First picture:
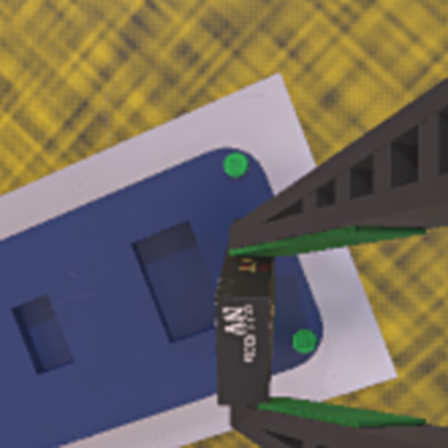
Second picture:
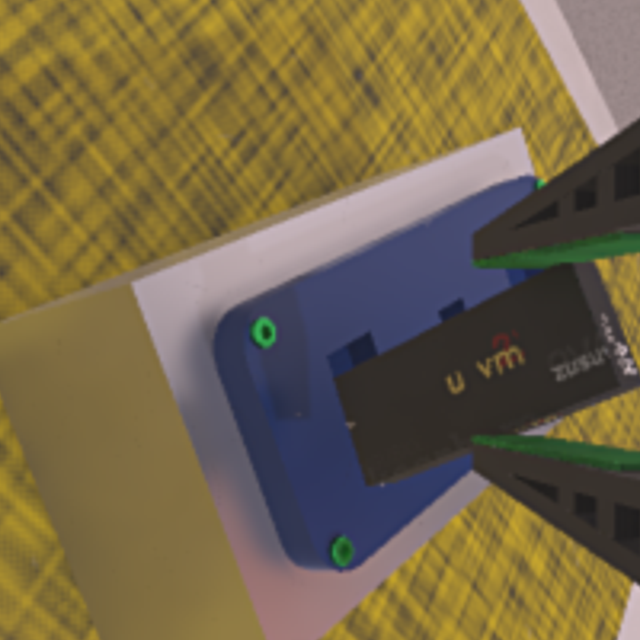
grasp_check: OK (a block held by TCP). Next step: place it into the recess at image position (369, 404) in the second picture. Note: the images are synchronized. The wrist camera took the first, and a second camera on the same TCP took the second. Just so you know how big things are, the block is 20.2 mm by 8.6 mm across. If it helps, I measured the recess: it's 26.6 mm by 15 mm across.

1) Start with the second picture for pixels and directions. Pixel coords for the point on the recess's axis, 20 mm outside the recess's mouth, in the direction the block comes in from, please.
[451, 394]
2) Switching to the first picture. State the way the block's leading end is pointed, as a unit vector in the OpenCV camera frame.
[0.27, -0.38, 0.88]
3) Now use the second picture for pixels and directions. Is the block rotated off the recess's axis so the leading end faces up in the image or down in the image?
down
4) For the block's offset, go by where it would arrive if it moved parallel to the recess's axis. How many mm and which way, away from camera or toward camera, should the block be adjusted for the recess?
17.8 mm away from the camera.
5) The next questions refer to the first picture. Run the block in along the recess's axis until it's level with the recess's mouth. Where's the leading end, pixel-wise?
[255, 259]
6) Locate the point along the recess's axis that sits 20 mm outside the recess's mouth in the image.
[170, 289]
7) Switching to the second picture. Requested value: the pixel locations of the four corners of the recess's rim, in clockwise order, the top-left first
[326, 356], [370, 330], [410, 448], [369, 480]
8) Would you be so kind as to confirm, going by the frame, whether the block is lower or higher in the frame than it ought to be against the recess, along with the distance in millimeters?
Lower, 4.9 mm
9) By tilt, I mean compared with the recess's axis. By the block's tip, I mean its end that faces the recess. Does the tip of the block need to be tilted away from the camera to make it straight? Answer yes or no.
yes
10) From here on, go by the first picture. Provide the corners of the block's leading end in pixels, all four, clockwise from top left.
[234, 218], [275, 217], [275, 305], [235, 305]
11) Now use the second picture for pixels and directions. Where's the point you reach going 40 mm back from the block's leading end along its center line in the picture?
[557, 344]
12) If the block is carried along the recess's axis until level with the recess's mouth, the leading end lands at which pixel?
[312, 435]
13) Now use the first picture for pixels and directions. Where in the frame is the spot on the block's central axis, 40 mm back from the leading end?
[245, 333]
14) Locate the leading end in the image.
[255, 262]
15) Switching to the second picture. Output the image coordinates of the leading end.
[363, 430]
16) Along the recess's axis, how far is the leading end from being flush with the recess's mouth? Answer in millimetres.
12.9 mm
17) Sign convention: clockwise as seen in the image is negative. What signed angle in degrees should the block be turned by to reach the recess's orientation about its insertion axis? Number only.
20.5
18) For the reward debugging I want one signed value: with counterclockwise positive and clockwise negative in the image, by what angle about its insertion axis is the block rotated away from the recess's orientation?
-20.5°
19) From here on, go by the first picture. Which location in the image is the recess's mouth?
[179, 283]
